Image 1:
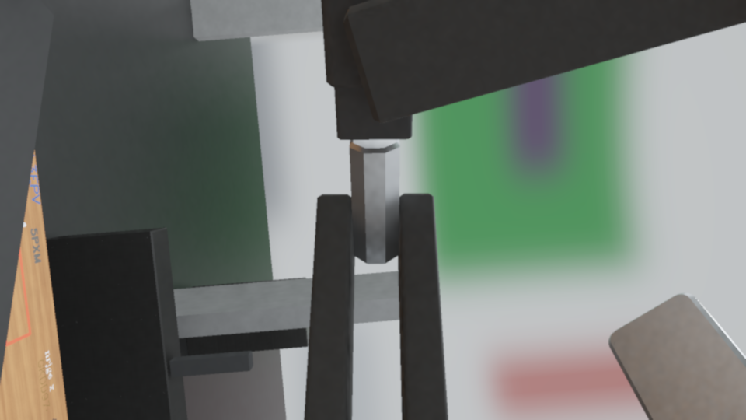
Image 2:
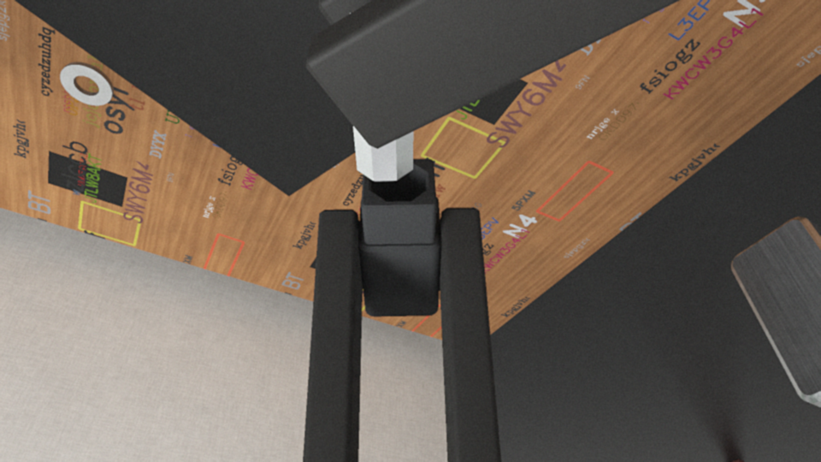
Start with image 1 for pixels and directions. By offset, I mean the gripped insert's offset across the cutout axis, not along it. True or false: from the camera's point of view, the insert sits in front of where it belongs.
False
